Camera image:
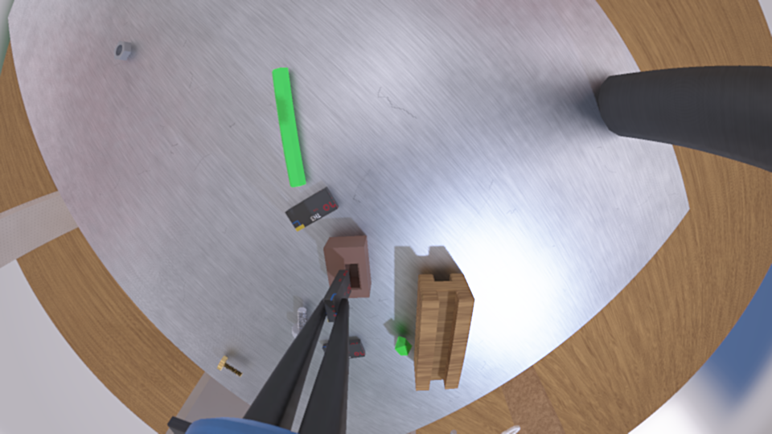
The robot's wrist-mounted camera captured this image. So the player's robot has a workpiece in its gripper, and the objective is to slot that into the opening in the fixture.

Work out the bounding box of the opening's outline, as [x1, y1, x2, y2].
[344, 264, 360, 288]
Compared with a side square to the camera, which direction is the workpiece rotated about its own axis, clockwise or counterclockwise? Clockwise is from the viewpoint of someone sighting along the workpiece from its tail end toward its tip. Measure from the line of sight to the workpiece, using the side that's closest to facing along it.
counterclockwise
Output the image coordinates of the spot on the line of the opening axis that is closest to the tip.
(351, 281)
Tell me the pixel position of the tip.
(345, 280)
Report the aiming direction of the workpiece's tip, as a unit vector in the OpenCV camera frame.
[0.12, -0.30, 0.95]
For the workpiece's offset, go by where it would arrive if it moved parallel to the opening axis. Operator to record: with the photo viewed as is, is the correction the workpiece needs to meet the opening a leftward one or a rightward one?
Rightward
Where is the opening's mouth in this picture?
(352, 276)
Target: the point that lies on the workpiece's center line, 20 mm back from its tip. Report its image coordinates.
(338, 295)
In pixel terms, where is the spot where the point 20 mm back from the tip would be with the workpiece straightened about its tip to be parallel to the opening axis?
(341, 295)
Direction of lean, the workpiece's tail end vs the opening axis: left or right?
left
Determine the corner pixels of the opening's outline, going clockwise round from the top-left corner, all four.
(344, 264), (357, 264), (360, 288), (347, 288)
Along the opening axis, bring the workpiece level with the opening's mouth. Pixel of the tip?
(346, 275)
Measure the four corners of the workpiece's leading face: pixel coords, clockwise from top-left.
(340, 269), (348, 270), (350, 290), (343, 290)
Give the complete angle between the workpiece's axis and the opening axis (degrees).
5°
